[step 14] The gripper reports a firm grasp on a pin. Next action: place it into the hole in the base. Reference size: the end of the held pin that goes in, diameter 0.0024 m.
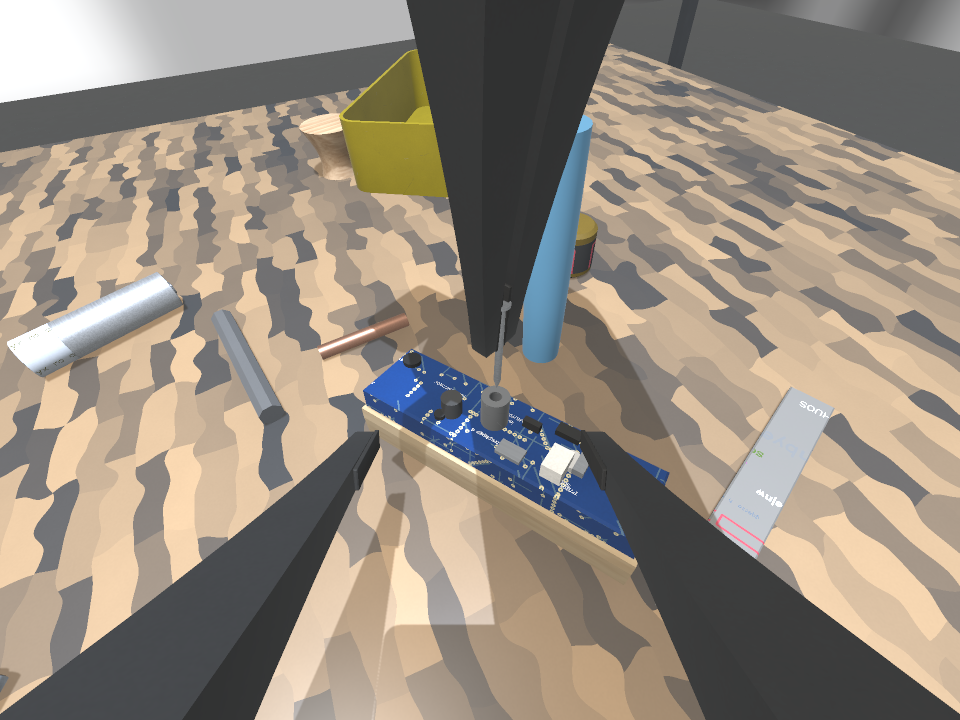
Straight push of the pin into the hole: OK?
Yes. It's lined up and straight, so slide it straight in.
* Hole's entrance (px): [495, 396]
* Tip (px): [496, 387]
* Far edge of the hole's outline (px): [496, 391]
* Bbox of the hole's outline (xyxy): [489, 391, 502, 400]
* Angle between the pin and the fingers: 2.4 degrees
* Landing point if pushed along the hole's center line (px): [496, 396]
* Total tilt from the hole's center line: 0.0 degrees
